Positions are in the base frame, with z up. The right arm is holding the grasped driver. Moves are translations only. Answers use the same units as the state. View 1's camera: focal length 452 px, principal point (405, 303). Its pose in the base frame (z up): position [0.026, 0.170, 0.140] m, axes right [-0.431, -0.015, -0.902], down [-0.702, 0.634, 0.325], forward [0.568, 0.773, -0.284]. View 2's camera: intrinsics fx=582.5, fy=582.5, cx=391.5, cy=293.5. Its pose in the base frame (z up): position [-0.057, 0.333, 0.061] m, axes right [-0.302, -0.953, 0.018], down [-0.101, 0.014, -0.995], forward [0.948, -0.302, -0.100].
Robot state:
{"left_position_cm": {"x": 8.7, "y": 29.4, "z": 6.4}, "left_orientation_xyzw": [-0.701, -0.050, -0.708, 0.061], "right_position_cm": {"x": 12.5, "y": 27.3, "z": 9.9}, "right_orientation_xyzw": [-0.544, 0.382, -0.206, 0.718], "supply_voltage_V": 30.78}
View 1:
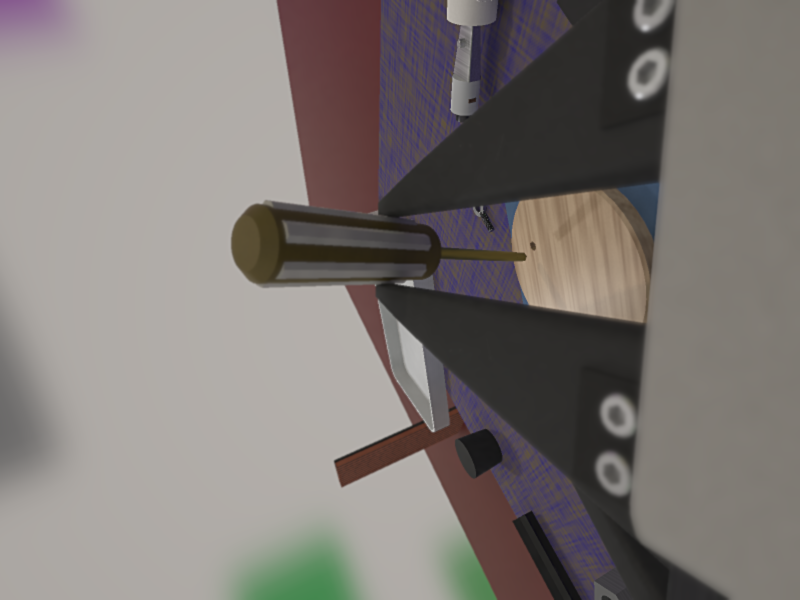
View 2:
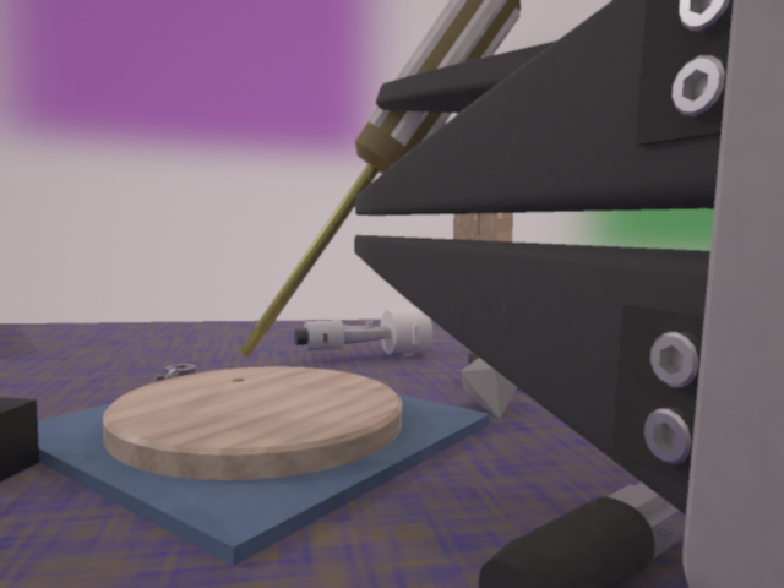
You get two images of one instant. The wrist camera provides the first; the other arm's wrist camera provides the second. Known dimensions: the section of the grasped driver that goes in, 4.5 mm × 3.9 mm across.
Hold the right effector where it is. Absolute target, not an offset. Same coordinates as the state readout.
{"x": 12.5, "y": 27.3, "z": 9.9}
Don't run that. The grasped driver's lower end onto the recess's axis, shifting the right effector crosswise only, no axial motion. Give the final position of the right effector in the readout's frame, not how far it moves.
{"x": 13.0, "y": 27.5, "z": 9.9}
